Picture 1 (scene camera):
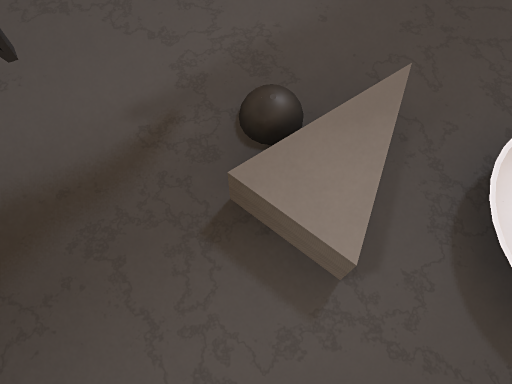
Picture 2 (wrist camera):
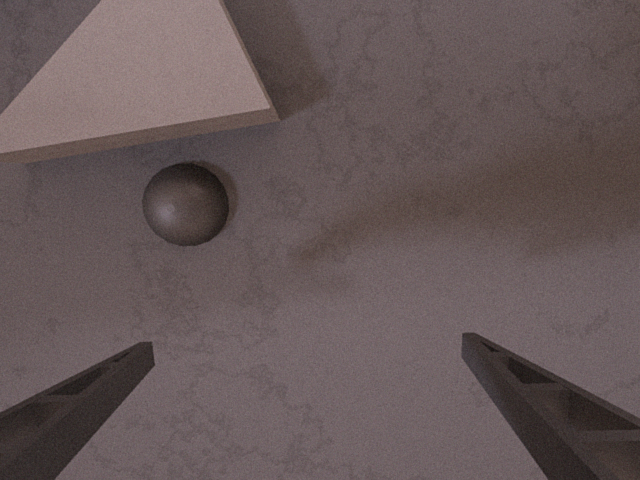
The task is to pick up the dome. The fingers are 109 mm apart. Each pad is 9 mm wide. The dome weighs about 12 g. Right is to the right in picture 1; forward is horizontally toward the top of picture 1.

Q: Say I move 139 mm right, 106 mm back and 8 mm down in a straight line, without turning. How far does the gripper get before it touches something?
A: All the way
